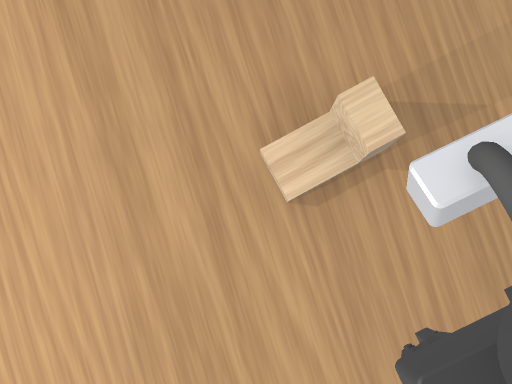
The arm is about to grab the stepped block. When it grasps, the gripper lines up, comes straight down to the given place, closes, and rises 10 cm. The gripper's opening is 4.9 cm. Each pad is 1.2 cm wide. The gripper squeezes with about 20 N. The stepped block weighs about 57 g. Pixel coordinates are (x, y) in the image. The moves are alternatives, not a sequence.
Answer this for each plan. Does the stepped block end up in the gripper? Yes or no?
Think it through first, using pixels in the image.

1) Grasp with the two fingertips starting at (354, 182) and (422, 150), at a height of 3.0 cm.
Way in: clear.
Between the pads: nothing. They close 0.5 cm to the side of it.
Answer: No

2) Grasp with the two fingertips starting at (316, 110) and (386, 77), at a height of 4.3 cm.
Way in: clear.
The fingers overlap it by 2.1 cm from their tips.
Width at the pads: 2.4 cm
Once gripped, the pads press on it head-on.
Weight: about 57 g
Center of mass: (343, 136), 2.3 cm horizontally from the middle of where it's gripped
The pads can hold that.
Answer: Yes

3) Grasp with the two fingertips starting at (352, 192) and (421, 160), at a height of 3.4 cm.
Way in: clear.
Between the pads: nothing. They close 1.1 cm to the side of it.
Answer: No

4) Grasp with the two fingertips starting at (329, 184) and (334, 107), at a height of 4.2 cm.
Way in: a finger hits the stepped block at (347, 99).
Answer: No

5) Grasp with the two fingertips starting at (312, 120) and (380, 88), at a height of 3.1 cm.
Way in: clear.
The fingers overlap it by 3.3 cm from their tips.
Width at the pads: 2.4 cm
Once gripped, the pads press on it head-on.
Weight: about 57 g
Center of mass: (343, 136), 2.2 cm horizontally from the middle of where it's gripped
The pads can hold that.
Answer: Yes

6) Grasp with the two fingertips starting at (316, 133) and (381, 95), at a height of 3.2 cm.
Way in: clear.
The fingers overlap it by 3.3 cm from their tips.
Width at the pads: 2.4 cm
Once gripped, the pads press on it head-on.
Weight: about 57 g
Center of mass: (343, 136), 1.7 cm horizontally from the middle of where it's gripped
The pads can hold that.
Answer: Yes
